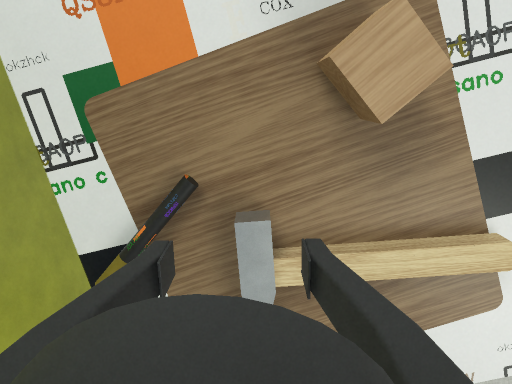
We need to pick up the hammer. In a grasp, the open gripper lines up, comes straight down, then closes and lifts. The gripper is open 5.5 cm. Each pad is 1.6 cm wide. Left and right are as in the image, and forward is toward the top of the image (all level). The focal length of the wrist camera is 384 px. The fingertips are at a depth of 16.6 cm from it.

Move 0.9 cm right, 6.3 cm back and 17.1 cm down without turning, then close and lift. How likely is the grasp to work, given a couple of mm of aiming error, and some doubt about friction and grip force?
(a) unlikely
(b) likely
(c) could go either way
c
